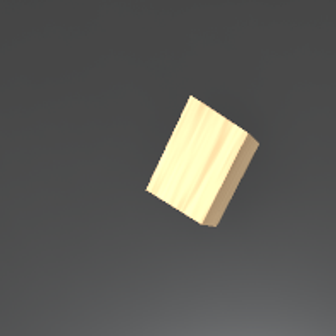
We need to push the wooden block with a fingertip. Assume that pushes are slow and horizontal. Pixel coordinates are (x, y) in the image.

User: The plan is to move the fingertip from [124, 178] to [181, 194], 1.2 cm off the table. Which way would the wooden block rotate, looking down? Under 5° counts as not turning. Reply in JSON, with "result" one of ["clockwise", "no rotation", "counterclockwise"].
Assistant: {"result": "counterclockwise"}
